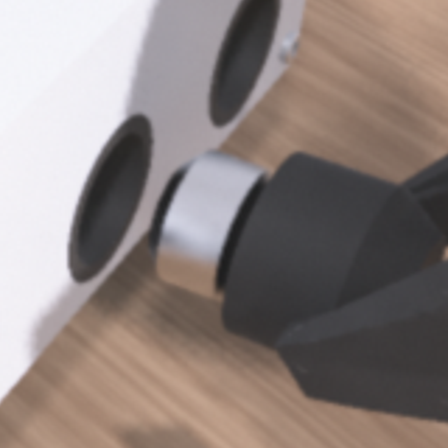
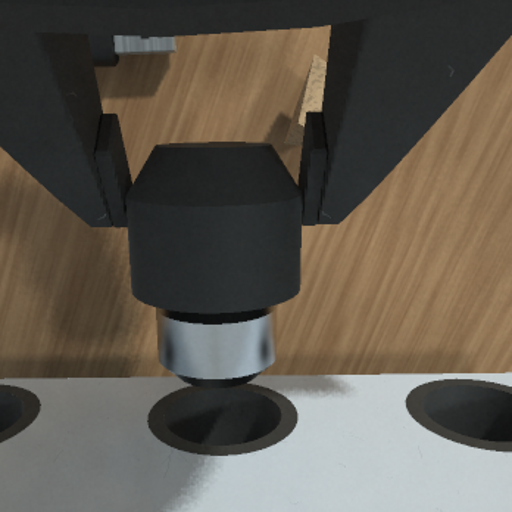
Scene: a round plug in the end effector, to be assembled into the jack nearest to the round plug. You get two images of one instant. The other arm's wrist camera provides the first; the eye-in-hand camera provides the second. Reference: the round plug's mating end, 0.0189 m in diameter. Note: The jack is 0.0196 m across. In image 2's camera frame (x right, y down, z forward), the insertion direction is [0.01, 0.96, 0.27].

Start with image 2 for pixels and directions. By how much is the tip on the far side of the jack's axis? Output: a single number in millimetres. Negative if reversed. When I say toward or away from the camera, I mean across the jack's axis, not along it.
-1.6
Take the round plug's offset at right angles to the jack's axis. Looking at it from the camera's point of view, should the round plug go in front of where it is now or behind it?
behind
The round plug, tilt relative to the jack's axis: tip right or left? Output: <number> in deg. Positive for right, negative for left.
0
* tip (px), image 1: [170, 208]
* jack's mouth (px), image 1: [110, 199]
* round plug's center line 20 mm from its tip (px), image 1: [307, 258]
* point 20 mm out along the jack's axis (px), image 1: [242, 248]
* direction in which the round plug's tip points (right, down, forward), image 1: [-0.82, -0.38, 0.43]
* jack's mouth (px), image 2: [222, 414]
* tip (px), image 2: [218, 370]
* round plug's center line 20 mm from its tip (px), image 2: [215, 248]
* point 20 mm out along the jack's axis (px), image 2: [220, 300]
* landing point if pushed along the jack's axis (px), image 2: [219, 419]
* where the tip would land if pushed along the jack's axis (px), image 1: [113, 188]
